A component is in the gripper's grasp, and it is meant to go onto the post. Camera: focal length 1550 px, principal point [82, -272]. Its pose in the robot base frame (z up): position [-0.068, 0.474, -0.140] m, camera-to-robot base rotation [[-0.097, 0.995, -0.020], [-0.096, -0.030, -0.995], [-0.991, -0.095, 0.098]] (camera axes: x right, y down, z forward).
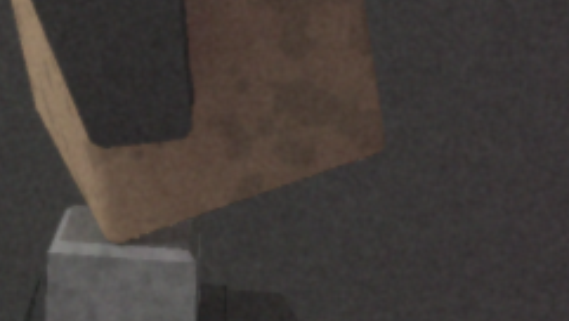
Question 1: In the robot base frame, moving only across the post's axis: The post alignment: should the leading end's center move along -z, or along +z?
+z
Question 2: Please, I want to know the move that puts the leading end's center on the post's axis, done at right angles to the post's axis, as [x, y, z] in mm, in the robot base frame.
[0.3, 7.5, 4.8]
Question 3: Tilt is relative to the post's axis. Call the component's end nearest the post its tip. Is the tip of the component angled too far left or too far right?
Too far right
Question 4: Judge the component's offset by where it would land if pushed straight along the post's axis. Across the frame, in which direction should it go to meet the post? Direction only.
left
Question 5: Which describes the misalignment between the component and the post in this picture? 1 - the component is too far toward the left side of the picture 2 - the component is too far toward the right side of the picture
2
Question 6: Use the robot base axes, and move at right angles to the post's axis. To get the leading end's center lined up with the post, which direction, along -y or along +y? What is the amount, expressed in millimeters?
+y, 7.5 mm
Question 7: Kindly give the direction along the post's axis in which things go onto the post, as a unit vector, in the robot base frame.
[1.00, 0.00, -0.06]
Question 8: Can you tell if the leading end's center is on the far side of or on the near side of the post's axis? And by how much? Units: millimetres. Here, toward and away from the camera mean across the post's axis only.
far side, 7.3 mm
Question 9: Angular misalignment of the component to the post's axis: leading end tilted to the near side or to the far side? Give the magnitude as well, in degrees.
far side, 20.0°
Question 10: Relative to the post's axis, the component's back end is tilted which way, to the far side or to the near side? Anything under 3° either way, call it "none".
near side
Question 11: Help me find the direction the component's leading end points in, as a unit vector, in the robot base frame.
[0.91, -0.34, -0.24]
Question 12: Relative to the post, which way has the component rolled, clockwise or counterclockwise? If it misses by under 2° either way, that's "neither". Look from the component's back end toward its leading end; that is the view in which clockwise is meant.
counterclockwise
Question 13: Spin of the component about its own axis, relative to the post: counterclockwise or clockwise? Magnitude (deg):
counterclockwise, 21.2°
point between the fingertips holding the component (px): [155, 7]
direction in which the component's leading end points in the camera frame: [0.19, 0.94, 0.30]
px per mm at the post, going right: 14.1
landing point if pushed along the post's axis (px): [198, 201]
